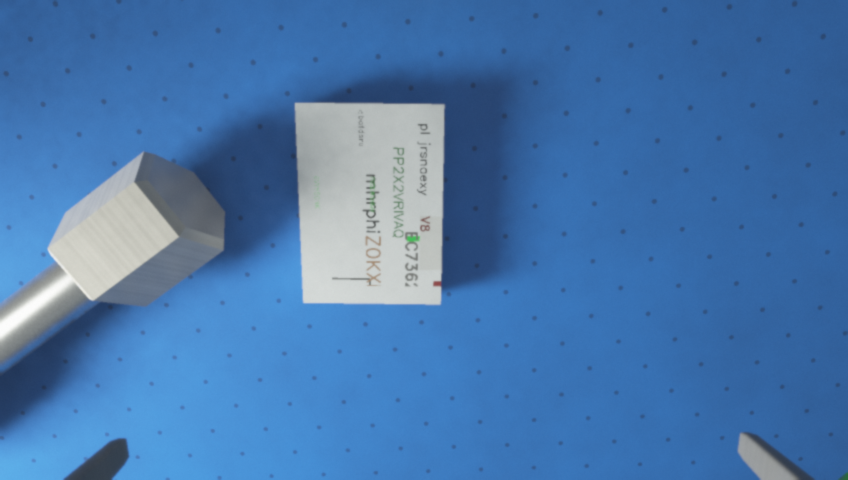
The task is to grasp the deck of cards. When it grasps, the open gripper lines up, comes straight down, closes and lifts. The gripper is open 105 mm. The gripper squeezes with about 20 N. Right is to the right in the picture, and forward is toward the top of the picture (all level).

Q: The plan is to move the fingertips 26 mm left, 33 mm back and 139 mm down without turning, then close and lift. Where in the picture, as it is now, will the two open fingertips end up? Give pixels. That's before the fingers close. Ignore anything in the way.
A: [257, 324] and [486, 322]

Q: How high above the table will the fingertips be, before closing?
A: 9 mm

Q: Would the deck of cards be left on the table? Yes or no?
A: Yes
